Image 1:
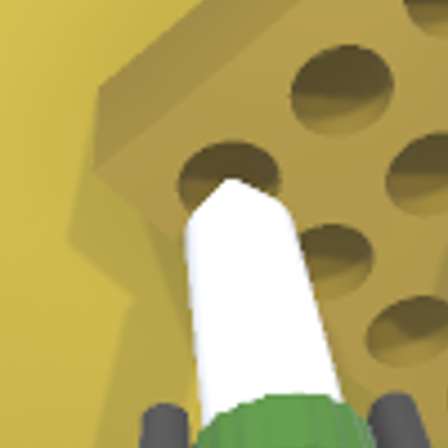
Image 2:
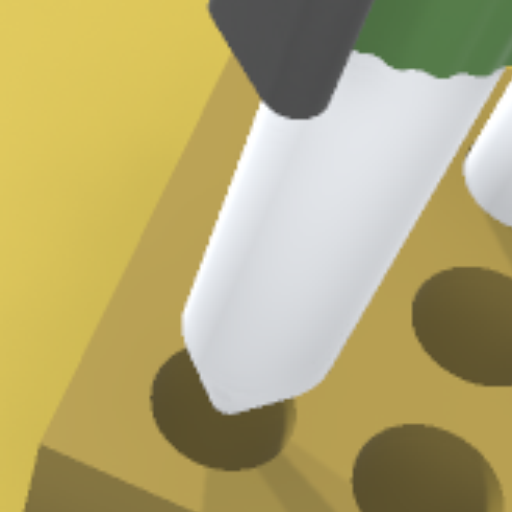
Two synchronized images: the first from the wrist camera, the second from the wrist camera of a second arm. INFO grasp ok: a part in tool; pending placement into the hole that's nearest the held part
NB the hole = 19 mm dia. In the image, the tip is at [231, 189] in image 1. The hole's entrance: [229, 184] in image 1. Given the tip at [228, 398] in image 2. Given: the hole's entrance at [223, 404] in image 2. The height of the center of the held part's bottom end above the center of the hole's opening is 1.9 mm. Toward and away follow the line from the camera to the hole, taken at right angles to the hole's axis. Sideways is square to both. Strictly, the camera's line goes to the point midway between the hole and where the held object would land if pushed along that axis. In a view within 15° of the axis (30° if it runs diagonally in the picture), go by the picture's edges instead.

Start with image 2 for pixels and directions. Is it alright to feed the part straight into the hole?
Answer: Yes. It's lined up and straight, so guide it straight in.
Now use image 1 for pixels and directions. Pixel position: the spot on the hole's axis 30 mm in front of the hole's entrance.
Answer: [244, 269]
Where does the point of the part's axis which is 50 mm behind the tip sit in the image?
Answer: [260, 347]
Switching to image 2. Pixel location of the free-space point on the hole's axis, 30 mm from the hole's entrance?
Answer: [281, 279]
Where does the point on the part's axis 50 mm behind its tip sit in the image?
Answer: [341, 157]
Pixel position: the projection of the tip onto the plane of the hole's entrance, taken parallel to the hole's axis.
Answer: [225, 405]
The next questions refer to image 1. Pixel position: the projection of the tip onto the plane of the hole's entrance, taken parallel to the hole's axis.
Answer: [230, 184]
